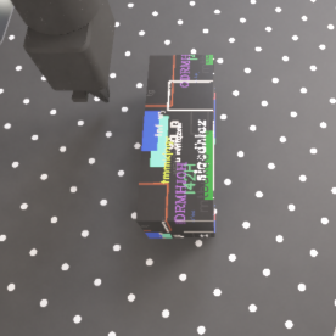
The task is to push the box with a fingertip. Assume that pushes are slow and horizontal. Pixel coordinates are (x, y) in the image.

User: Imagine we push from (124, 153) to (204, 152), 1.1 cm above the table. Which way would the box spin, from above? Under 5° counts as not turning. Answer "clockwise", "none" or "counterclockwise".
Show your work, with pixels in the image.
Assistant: In the image, it goes mostly right.
The center of mass is at (181, 144). Projected to the push's height, it's at (183, 152).
The push's line passes through the center of mass.
Pushing right, through the center of mass, slides it with almost no turn.
Answer: none
